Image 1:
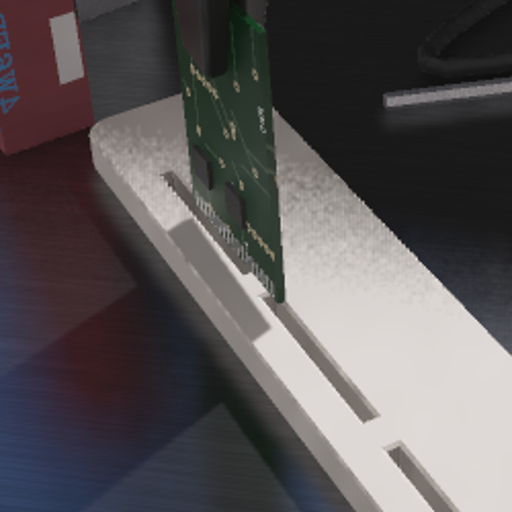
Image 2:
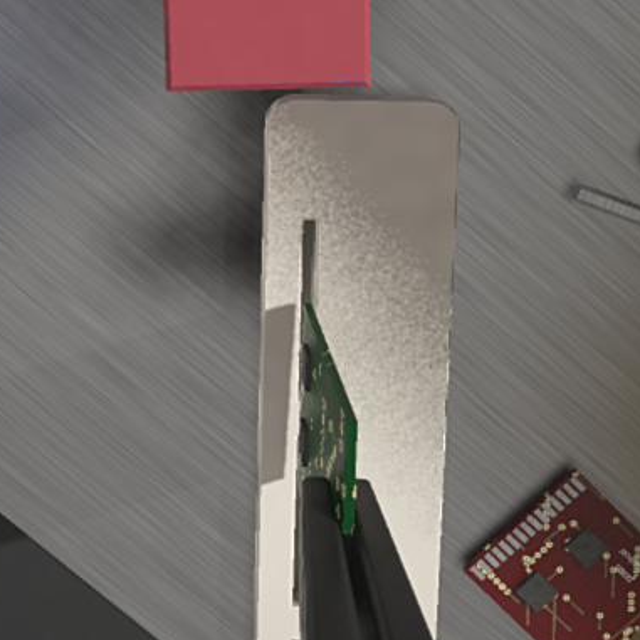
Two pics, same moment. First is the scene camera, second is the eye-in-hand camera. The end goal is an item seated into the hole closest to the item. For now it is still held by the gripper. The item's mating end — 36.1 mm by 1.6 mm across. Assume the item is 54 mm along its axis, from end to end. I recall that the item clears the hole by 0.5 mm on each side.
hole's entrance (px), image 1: [206, 218]
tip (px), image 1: [238, 250]
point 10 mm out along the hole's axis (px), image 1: [201, 176]
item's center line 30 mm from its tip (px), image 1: [225, 111]
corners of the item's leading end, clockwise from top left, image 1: [194, 202], [201, 200], [286, 301], [278, 304]
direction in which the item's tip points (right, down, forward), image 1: [0.05, 0.80, 0.60]
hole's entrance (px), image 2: [307, 312]
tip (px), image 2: [304, 392]
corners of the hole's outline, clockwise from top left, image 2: [303, 220], [316, 220], [310, 402], [298, 401]
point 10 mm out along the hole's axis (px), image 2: [312, 330]
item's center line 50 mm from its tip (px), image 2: [342, 532]
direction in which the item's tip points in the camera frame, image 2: [0.02, -0.09, 1.00]
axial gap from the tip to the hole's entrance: 2.9 mm
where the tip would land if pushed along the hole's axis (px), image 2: [302, 386]
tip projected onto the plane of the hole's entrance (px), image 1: [239, 262]
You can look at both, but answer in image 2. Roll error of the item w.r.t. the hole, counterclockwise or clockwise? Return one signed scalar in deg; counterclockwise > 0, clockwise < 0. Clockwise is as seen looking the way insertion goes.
-1
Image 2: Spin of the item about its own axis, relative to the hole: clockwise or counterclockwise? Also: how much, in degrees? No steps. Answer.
clockwise, 1°
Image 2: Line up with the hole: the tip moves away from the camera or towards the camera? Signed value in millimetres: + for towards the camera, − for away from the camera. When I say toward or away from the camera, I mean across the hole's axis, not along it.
14.7
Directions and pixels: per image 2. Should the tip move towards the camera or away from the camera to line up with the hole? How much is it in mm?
towards, 14.7 mm
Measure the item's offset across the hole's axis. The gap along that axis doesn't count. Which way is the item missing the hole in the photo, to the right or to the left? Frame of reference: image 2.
It's missing it to the left.
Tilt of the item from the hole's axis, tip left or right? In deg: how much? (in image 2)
left, 1°
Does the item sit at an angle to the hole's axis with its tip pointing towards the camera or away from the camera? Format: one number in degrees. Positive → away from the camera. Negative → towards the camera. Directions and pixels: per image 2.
1
